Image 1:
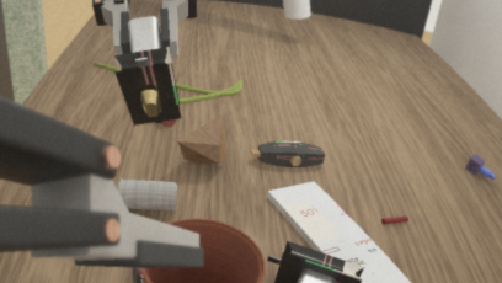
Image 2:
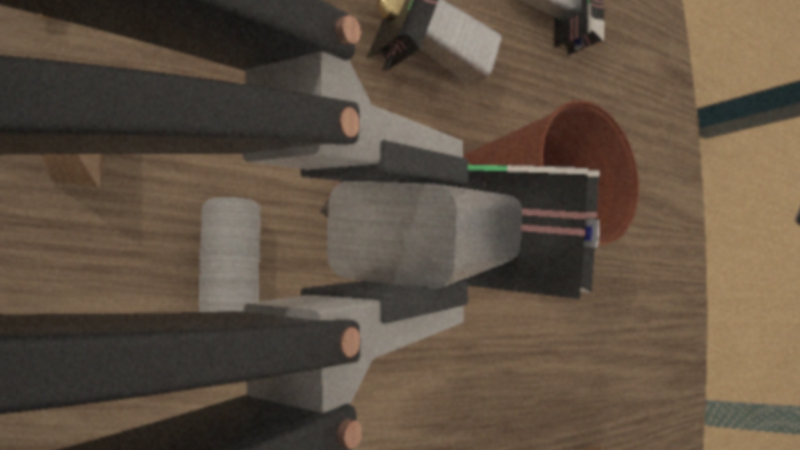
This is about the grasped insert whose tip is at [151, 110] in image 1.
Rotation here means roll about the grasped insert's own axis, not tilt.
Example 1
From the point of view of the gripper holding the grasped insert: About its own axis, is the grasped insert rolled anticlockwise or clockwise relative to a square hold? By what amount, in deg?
4° clockwise
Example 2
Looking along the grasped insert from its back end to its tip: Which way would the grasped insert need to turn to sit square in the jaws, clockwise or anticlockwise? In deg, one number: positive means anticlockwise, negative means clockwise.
4
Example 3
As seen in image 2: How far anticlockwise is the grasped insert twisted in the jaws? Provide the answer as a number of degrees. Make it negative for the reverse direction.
-4
